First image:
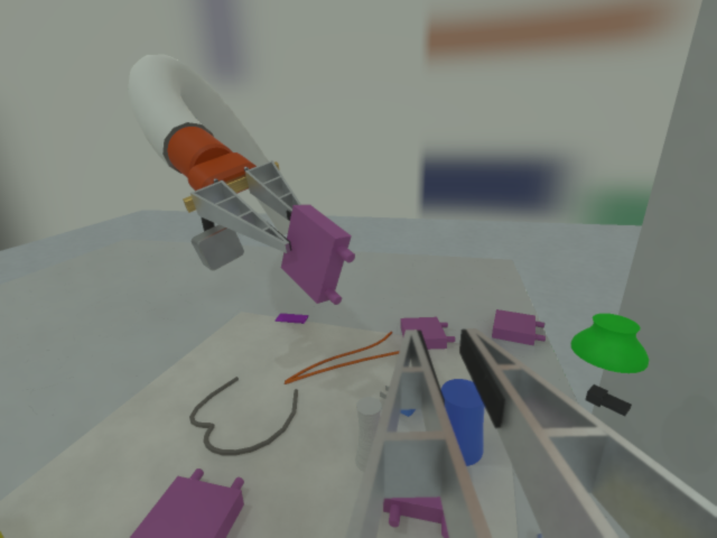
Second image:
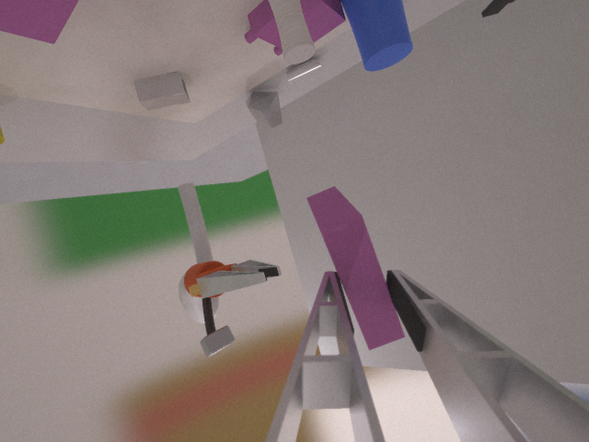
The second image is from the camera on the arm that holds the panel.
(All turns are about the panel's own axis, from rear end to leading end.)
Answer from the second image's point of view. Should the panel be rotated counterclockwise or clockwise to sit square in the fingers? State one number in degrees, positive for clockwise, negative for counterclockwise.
21

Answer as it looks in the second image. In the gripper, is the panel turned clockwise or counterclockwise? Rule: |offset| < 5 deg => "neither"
counterclockwise

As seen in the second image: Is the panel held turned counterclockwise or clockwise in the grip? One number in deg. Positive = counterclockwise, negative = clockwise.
21

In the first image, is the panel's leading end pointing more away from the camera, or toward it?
toward

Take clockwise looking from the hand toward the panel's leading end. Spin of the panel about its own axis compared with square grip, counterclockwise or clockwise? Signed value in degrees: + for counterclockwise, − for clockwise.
21
